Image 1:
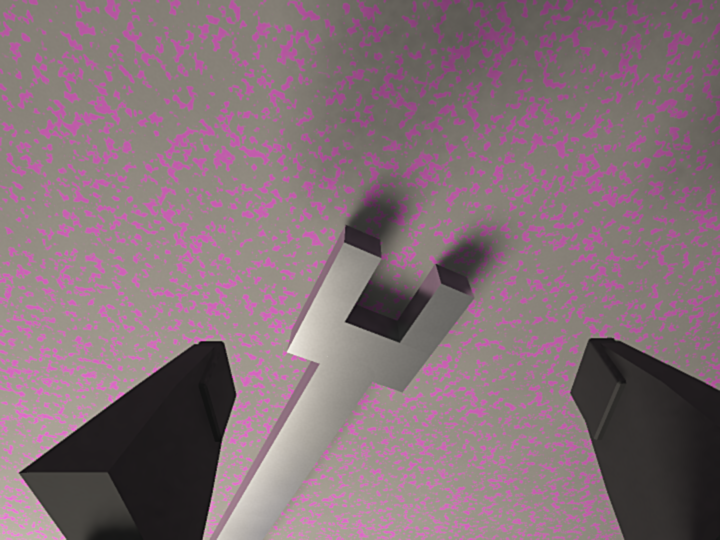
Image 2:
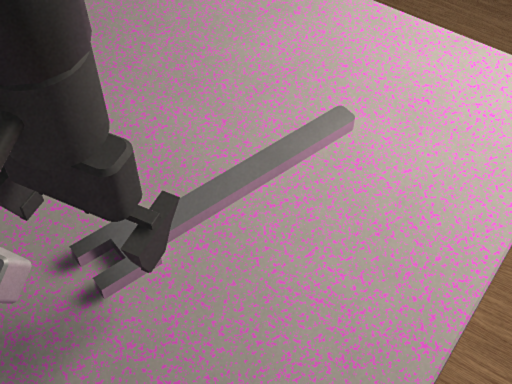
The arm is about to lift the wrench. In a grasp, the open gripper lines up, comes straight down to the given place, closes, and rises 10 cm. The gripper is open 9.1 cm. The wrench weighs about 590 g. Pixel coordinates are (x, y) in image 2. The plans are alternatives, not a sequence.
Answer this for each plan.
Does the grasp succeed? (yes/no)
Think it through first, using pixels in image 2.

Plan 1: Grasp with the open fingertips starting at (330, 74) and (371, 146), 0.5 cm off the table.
Way in: clear.
The fingers overlap it by 0.8 cm from their tips.
They meet a corner or a slope.
That's too steep for friction to hold.
Answer: no

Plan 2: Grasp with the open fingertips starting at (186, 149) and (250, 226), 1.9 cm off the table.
Way in: clear.
Between the pads: nothing. They close 0.6 cm short of it.
Answer: no

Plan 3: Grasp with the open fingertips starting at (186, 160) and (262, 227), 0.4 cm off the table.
Way in: clear.
The fingers overlap it by 0.9 cm from their tips.
Width at the pads: 2.2 cm
Once gripped, the pads press on it head-on.
Weight: about 590 g
Center of mass: (216, 194), 0.6 cm horizontally from the middle of where it's gripped
The pads can hold that.
Answer: yes
